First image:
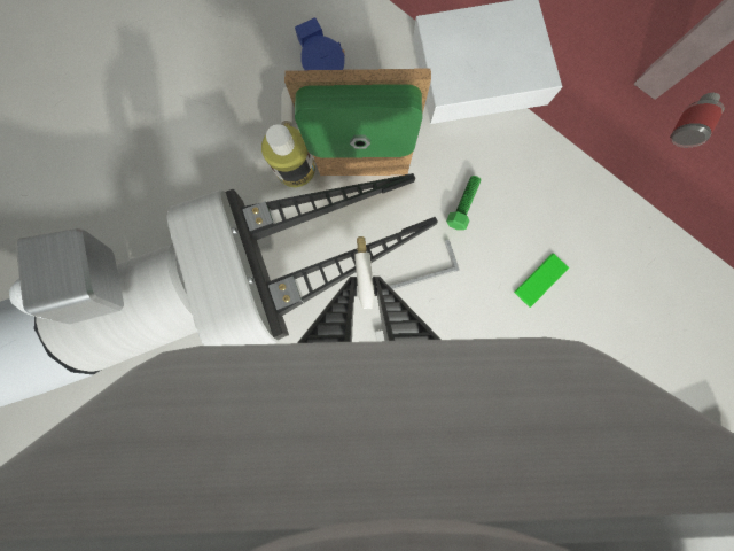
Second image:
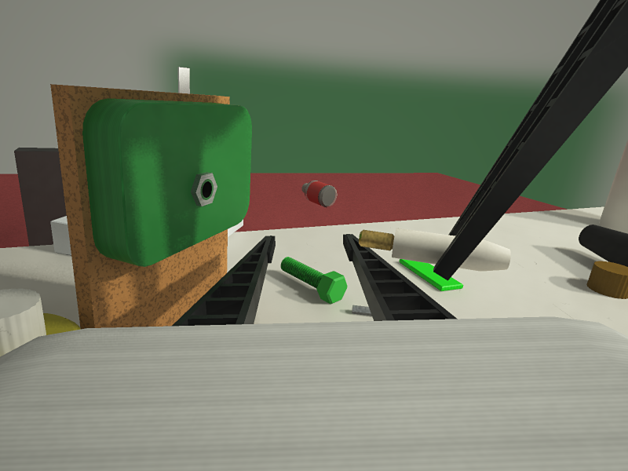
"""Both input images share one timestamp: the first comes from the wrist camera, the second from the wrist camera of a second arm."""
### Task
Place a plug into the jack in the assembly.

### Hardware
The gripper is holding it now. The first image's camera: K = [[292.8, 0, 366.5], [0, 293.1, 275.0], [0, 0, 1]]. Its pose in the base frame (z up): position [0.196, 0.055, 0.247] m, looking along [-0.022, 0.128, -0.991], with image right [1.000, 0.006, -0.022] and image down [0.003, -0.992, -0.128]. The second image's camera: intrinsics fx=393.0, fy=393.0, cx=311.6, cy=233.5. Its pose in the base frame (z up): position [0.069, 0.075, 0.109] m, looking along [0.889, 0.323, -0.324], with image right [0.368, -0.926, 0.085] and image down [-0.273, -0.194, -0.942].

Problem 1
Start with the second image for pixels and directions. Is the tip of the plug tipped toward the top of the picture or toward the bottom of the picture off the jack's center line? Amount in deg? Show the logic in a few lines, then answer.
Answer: Tip at (359, 237)
30 mm back along its center line: (456, 251)
If it were straight, that would be at (456, 257)
The difference has a component of 5.1 px toward the top of the picture
At about 3.3 px/mm, that's 5.1 / 3.3 = 1.5 mm
Its tail end leans asin(1.5 / 30) = 3° that way, so its tip points toward the bottom of the picture
Answer: Down, 3°

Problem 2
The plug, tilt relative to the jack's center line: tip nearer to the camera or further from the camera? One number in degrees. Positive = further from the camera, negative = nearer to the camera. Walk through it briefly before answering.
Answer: If it were straight, the plug would be seen about 78° from end-on
It's seen about 83° from end-on
Its tail end leans 83 - 78 = 5° further from the camera, so its tip points nearer to the camera
Answer: -5

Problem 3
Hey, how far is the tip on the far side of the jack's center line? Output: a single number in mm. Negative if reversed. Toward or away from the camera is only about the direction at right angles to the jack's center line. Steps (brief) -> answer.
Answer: The second image: tip at (359, 237), jack at (207, 189)
The first image: tip at (360, 237), jack at (360, 143)
Let g be the gap along the axis, d the offset away from the second image's camera, and s the offset downward in the second image
s ≈ 6.2 mm
In the second image it looks 49.5 mm out along the axis: 0.82 g + 0.57 d - 0.01 s = 49.5
In the first image it looks 0.6 mm across the axis (right is positive): 0.97 d - 0.26 s = 0.6
Solving: g = 58.9 mm, d = 2.3 mm
Answer: 2.3
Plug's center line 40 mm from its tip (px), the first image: (366, 300)
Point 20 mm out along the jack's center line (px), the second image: (255, 198)
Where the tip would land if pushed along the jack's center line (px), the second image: (207, 206)
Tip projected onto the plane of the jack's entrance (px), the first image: (361, 149)

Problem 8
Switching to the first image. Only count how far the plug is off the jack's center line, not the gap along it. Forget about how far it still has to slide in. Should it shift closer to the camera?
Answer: Yes
